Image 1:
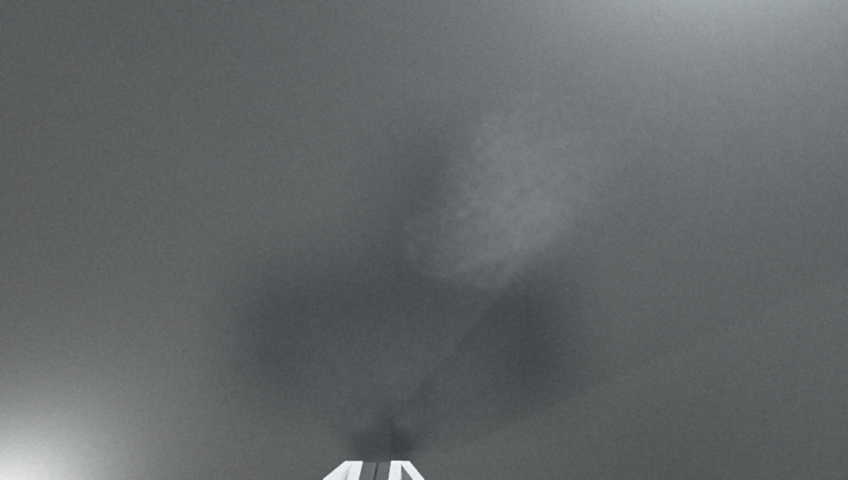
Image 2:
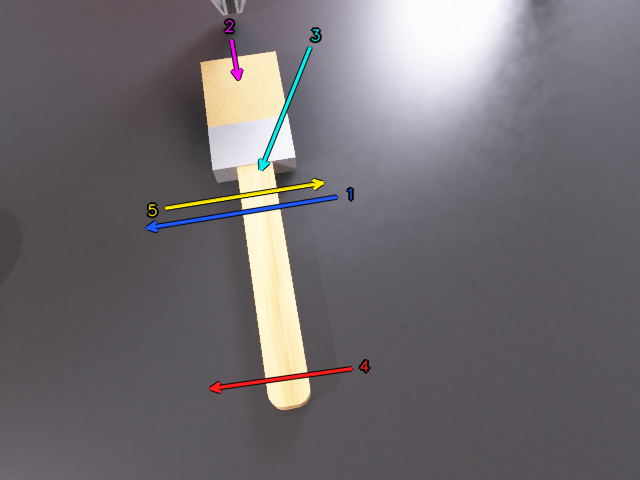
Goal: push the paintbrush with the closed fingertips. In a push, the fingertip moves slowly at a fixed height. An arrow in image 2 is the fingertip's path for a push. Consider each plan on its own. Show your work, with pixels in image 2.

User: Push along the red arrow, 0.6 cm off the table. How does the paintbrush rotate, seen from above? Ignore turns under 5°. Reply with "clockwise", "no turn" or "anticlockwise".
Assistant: Center of mass: (257, 179)
Path: (351, 368) to (211, 388)
Looking along the push, its line passes 10.1 cm left of the center of mass.
Pushing on the left turns it clockwise.
Answer: clockwise

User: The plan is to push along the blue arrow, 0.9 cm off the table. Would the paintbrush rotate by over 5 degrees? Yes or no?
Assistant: Center of mass: (257, 179)
Path: (336, 197) to (148, 227)
Looking along the push, its line passes 1.8 cm left of the center of mass.
Pushing on the left turns it clockwise.
Answer: Yes
